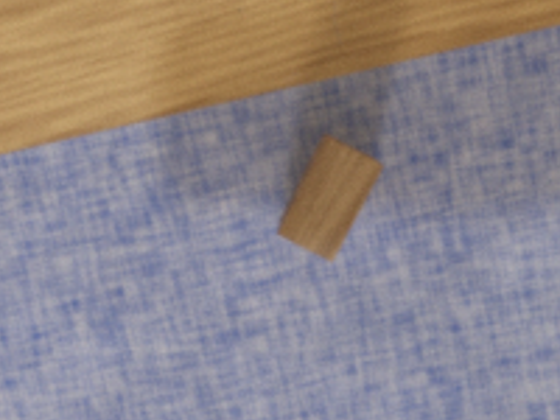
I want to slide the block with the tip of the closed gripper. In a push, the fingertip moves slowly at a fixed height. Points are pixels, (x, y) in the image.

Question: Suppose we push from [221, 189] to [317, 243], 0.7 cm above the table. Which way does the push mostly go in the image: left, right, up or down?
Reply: right

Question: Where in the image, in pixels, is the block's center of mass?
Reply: [328, 195]

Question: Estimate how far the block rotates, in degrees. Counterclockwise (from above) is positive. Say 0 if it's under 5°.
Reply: 54
